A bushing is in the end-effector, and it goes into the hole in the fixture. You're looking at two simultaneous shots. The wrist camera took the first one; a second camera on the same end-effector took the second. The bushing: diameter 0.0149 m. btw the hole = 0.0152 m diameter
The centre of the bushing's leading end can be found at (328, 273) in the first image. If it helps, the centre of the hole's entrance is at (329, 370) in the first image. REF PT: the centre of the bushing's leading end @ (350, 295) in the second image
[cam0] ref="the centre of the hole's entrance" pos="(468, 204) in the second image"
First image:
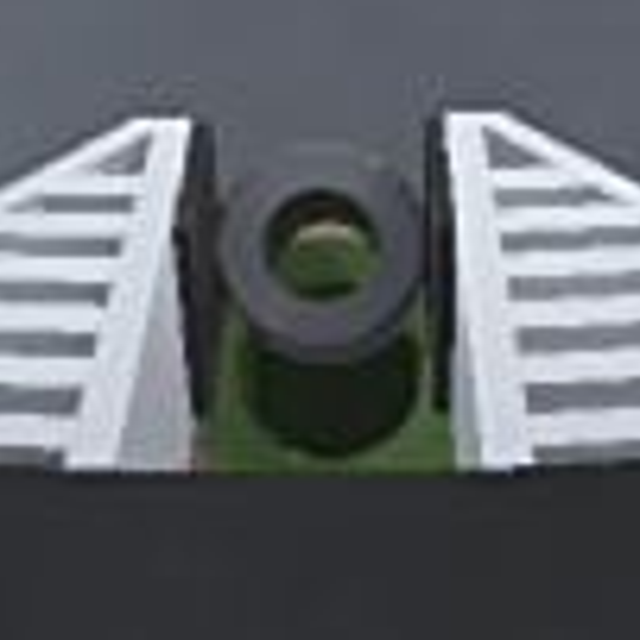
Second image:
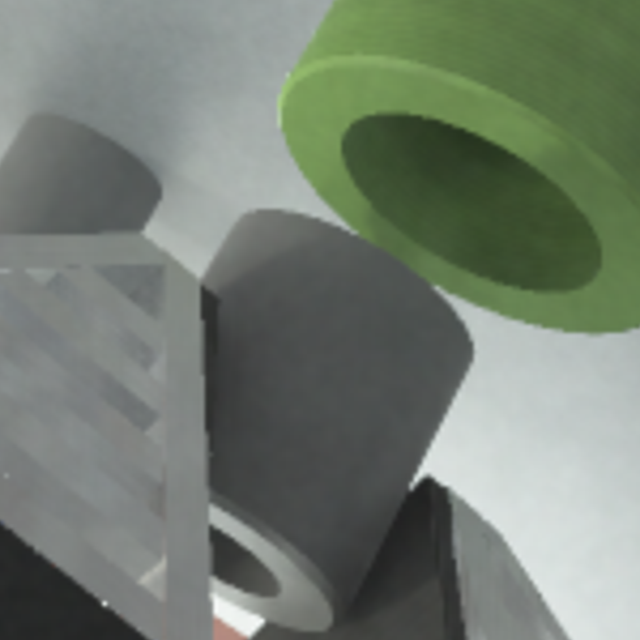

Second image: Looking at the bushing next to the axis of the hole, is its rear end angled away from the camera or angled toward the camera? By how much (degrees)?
0°
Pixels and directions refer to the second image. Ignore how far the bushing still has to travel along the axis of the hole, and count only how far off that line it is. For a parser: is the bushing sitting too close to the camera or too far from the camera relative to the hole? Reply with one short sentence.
It is too far from the camera.
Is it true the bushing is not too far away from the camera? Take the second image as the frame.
No
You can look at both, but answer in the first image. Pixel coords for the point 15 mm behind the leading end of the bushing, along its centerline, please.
(320, 245)
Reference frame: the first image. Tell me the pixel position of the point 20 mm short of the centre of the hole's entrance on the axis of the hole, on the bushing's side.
(316, 351)
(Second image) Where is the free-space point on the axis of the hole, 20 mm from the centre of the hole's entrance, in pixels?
(294, 543)
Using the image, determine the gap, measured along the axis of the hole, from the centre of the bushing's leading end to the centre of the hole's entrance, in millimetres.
4.9 mm
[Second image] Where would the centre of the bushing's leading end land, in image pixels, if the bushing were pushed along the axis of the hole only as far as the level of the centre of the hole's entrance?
(389, 222)
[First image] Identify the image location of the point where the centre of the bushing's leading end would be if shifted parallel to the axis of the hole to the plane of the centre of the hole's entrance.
(330, 281)
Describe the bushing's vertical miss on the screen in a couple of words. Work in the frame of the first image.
Too far up
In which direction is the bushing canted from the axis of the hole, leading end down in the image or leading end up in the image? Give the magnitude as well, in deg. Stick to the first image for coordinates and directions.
0°
